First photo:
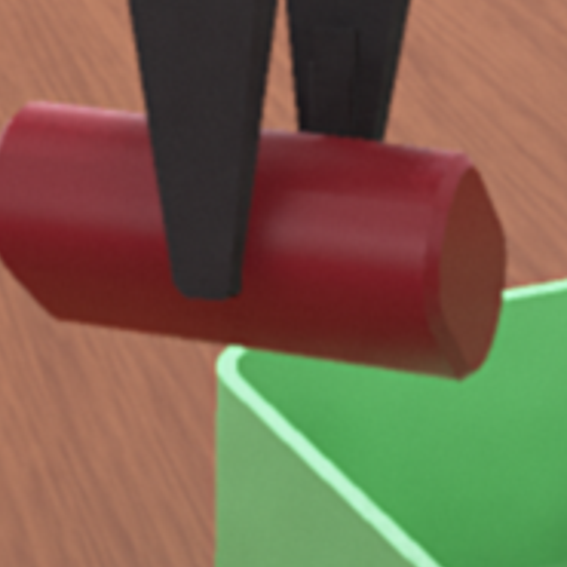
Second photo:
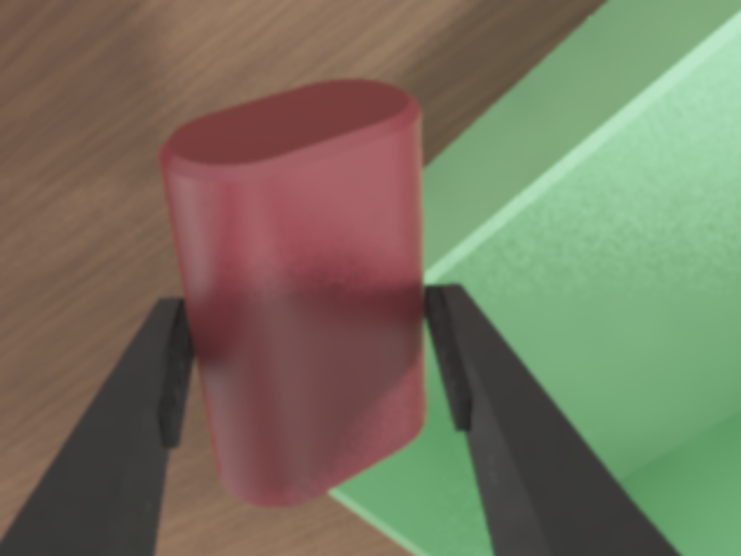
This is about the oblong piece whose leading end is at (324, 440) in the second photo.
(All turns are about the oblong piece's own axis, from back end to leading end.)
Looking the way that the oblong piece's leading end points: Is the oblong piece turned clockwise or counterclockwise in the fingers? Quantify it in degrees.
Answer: 31° counterclockwise
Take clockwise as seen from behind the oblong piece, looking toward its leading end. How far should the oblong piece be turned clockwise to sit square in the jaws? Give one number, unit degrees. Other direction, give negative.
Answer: 31
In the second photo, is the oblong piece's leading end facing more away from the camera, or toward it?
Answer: Away
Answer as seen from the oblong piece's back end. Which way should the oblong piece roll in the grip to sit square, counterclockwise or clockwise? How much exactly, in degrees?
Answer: 31° clockwise
